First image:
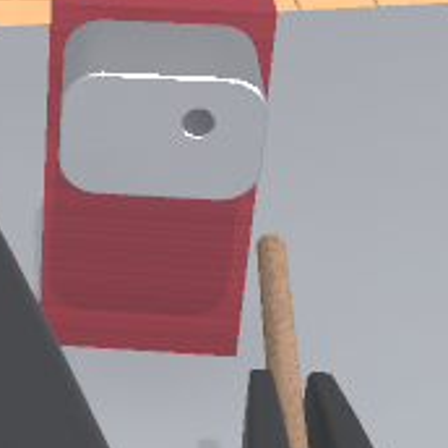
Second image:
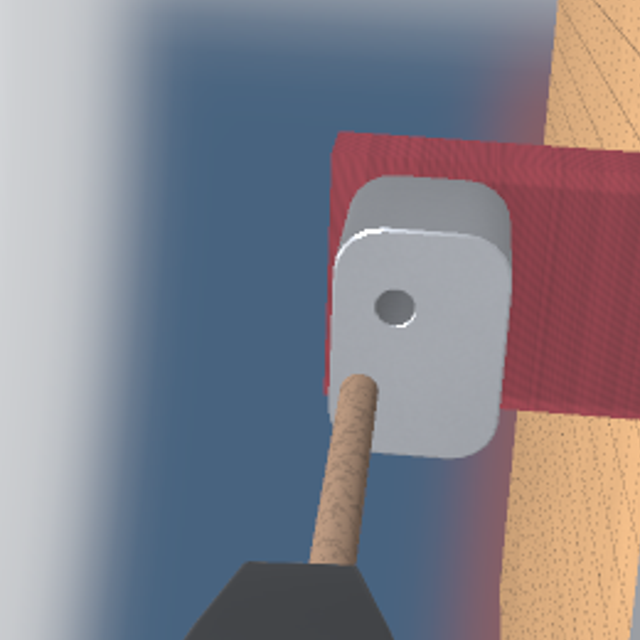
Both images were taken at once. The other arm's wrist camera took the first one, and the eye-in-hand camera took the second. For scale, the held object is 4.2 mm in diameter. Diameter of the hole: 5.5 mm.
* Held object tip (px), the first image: (271, 245)
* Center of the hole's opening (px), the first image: (198, 123)
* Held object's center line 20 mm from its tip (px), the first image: (279, 332)
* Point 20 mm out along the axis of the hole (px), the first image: (205, 185)
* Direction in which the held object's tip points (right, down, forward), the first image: [0.15, -0.46, 0.87]
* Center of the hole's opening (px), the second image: (395, 308)
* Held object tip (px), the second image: (359, 390)
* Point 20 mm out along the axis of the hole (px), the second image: (384, 377)
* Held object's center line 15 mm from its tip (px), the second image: (347, 469)
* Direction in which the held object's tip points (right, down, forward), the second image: [0.08, -0.48, 0.87]
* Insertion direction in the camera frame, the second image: [0.08, -0.44, 0.89]
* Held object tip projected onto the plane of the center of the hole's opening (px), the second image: (385, 252)
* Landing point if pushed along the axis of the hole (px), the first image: (247, 116)

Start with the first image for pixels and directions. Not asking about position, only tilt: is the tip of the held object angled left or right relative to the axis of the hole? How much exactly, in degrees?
3° right

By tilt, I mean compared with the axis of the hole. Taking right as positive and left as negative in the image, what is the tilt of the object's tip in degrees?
3°

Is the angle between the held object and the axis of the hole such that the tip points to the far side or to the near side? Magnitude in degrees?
0°

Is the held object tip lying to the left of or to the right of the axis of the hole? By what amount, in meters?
0.0085 m right

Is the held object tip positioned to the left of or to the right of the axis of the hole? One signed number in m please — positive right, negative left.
+0.0085

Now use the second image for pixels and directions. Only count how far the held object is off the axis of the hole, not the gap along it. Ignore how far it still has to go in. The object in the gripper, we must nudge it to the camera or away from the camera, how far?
Away from the camera, 8.1 mm.

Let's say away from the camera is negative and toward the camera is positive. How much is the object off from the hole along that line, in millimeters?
+8.1 mm
